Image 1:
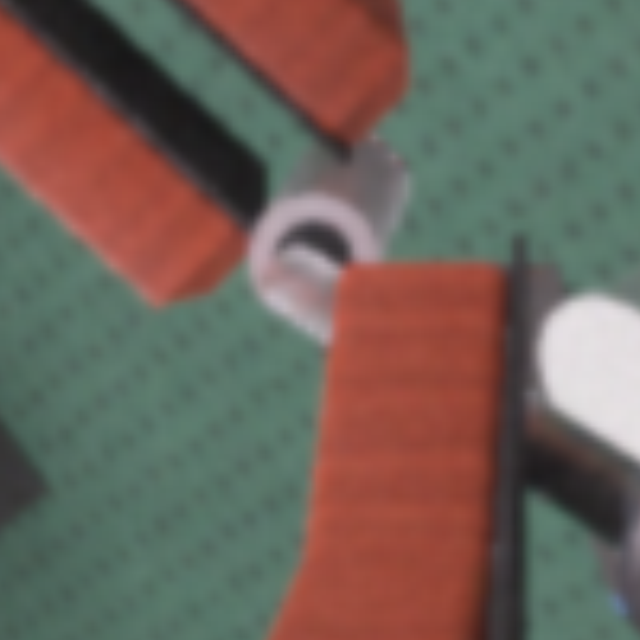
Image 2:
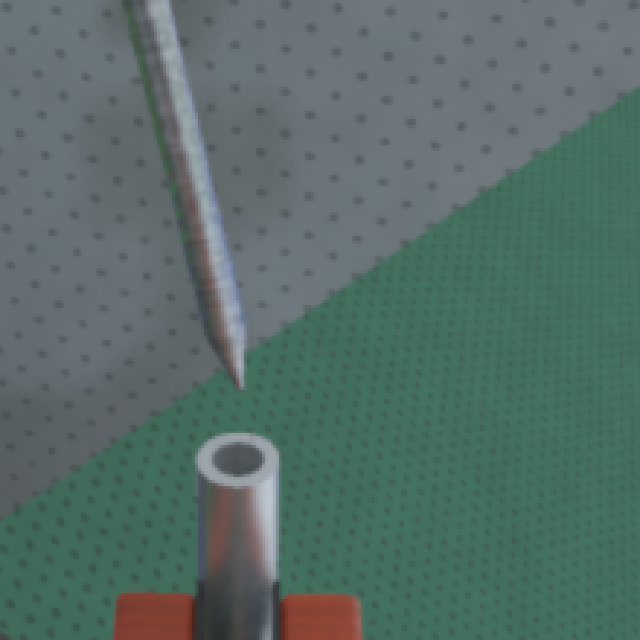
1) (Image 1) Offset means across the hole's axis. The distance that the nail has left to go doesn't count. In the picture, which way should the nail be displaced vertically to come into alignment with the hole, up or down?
Down
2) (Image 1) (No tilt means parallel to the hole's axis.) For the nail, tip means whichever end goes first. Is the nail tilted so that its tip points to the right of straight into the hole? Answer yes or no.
no
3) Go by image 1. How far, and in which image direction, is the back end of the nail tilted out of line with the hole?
18.4° to the right
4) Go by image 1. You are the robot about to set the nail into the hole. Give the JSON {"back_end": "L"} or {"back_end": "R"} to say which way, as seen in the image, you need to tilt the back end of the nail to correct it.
{"back_end": "L"}
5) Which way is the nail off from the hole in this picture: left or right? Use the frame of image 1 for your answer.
left
